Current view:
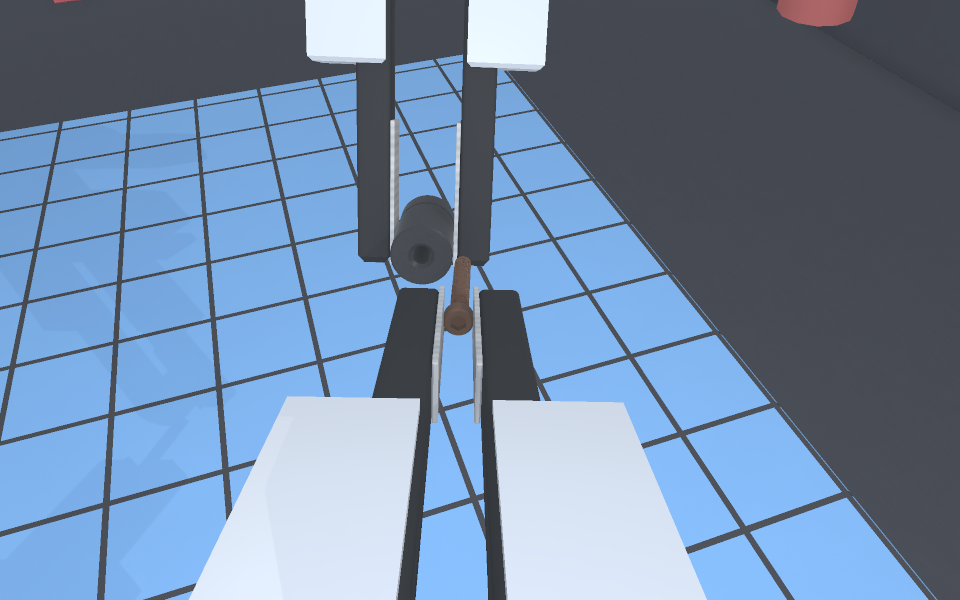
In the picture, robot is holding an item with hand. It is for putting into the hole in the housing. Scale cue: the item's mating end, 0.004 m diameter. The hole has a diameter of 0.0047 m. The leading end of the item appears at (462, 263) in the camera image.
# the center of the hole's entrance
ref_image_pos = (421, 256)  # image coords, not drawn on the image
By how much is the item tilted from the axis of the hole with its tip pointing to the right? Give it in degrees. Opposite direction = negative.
1
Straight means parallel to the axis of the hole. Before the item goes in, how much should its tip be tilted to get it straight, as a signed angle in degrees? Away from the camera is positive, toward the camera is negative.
+3°
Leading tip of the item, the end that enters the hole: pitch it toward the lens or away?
Away
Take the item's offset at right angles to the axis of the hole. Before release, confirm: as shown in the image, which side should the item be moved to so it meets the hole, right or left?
Left
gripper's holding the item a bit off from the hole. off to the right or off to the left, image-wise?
to the right
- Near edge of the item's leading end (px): (463, 255)
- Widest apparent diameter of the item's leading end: 16 px
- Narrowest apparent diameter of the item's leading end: 15 px
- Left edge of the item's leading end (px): (454, 262)
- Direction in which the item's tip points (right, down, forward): [0.01, -0.45, 0.89]
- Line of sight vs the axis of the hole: 20°
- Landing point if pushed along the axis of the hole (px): (462, 260)
